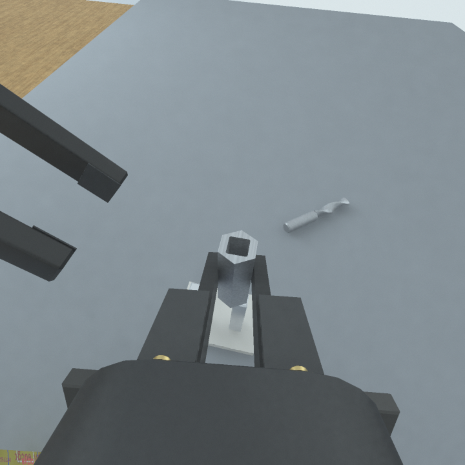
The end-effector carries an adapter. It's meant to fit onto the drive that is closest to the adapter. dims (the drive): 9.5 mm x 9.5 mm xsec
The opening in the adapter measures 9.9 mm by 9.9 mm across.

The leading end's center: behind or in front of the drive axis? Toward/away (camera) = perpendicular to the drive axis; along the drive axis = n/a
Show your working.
Leading end at [233, 292], drive at [241, 298]
Gap along the axis ≈ 20.9 mm
Pushed straight on, it lands at [231, 308]
Its miss has a component of 11.2 px toward the viewer
Scale that way ≈ 1.45 px/mm
Offset = 11.2 / 1.45 = 7.7 mm
So: in front

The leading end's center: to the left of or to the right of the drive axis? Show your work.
Leading end at [233, 292], drive at [241, 298]
Gap along the axis ≈ 20.9 mm
Pushed straight on, it lands at [231, 308]
Its miss has a component of 8.1 px to the left
Scale that way ≈ 1.56 px/mm
Offset = 8.1 / 1.56 = 5.2 mm
So: left

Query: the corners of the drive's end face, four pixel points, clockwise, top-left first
[236, 292], [248, 294], [246, 305], [234, 303]

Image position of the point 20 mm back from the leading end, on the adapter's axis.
[235, 275]

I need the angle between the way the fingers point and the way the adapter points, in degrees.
61

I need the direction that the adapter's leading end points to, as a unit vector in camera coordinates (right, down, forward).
[-0.04, 0.63, 0.77]

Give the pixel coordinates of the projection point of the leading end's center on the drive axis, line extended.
[244, 282]

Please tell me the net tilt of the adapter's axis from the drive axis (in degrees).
2
